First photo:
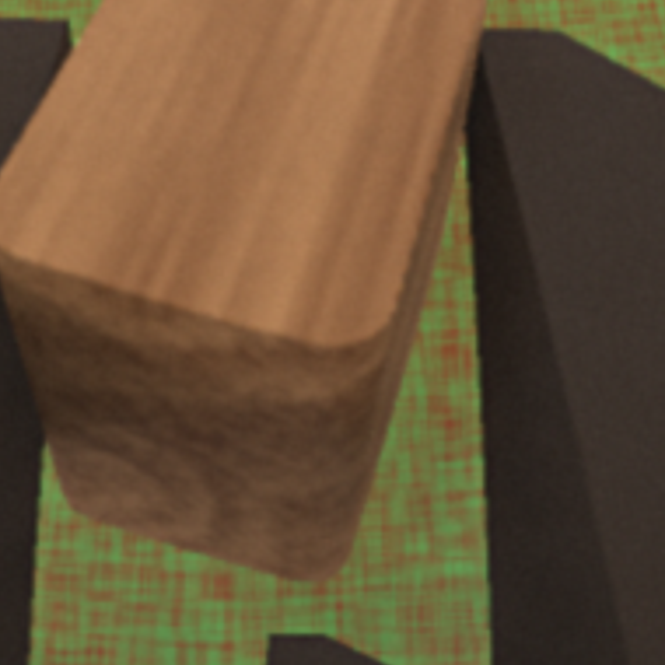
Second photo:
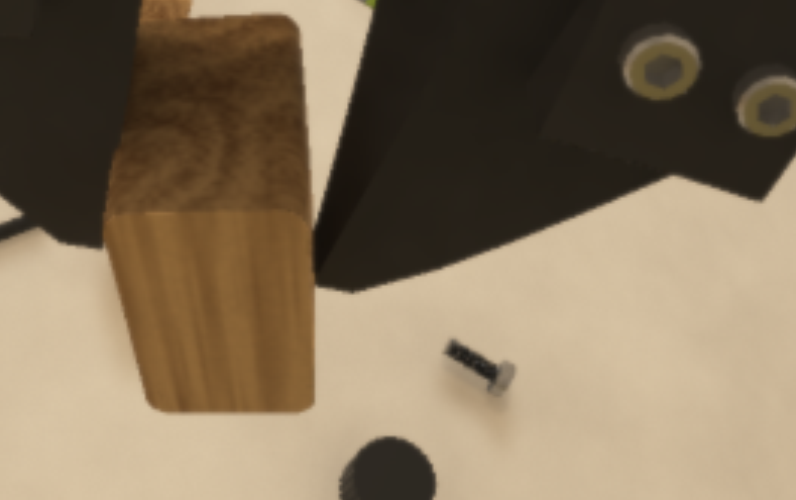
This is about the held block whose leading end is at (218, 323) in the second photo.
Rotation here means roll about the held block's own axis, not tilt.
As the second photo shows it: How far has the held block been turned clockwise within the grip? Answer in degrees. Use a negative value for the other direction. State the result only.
-17
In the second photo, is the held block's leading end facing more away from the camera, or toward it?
Toward
